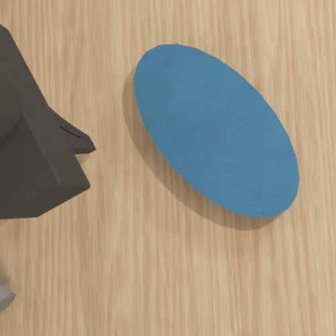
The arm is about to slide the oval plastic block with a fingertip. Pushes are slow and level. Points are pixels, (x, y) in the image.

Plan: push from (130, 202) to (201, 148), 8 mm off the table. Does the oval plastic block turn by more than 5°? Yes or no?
No
